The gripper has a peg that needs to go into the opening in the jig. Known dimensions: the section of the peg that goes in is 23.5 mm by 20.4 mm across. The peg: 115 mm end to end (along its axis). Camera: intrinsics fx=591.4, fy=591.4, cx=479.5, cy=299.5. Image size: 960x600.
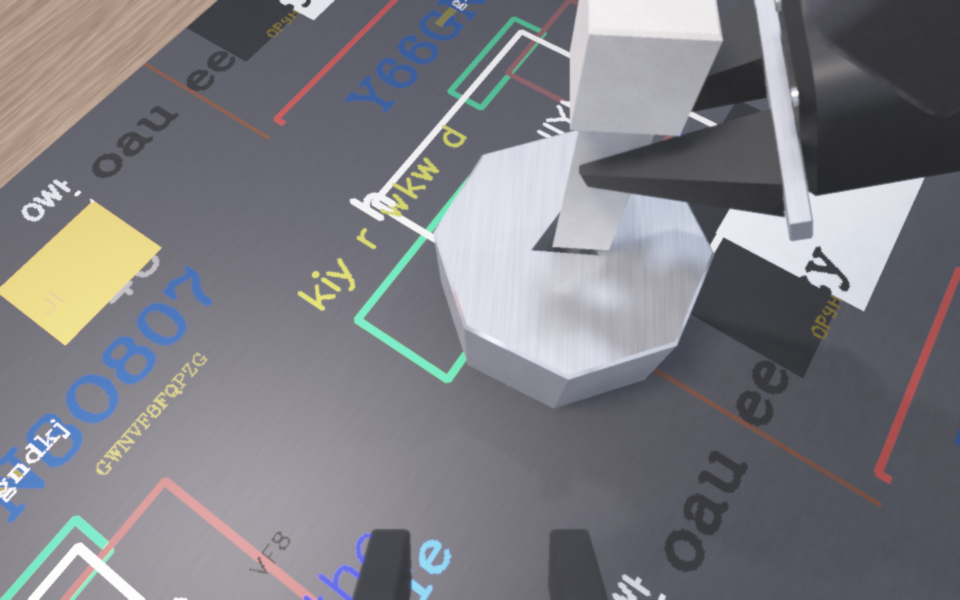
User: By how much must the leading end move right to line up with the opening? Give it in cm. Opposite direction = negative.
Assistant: -0.60
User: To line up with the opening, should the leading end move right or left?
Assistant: Left
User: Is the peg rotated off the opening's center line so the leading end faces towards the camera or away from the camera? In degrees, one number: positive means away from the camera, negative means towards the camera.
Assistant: -3
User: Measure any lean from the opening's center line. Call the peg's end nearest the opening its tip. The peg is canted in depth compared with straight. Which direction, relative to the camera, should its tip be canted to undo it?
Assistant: Away from the camera
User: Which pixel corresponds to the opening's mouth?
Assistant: (565, 235)
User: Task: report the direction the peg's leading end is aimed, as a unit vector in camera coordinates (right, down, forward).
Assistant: [0.00, 0.43, 0.90]
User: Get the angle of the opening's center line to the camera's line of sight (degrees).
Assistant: 30 degrees
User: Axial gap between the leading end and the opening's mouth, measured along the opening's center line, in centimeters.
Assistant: 0.25 cm
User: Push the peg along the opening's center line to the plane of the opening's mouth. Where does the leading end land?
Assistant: (579, 237)
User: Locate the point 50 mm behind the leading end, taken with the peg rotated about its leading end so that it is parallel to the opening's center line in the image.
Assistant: (602, 163)
